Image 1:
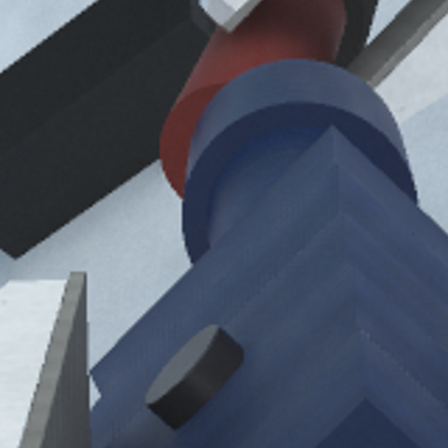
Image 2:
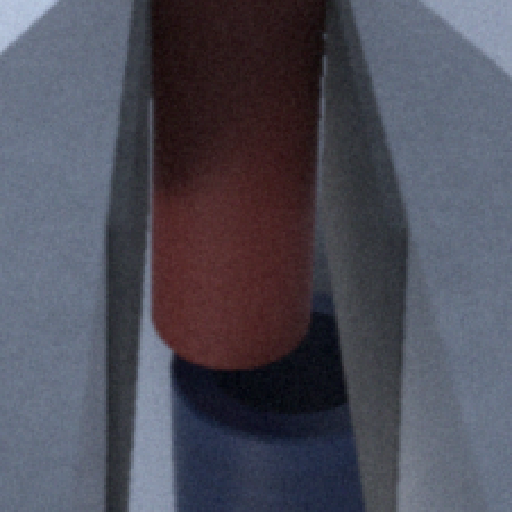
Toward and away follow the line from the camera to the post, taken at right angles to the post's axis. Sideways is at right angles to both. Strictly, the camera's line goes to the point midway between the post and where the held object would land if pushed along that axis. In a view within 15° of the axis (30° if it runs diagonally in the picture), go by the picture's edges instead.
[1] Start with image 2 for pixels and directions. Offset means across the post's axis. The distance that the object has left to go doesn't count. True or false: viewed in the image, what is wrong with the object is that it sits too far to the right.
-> True
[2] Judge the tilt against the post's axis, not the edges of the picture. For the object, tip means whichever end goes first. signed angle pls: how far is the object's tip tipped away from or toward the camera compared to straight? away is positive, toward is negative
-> +8°
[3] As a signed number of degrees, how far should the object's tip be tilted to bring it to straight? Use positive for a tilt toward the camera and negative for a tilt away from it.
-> +8°
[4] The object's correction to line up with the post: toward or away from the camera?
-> Away
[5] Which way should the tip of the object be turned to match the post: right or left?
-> Right
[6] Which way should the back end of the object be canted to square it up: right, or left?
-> It should be canted left.
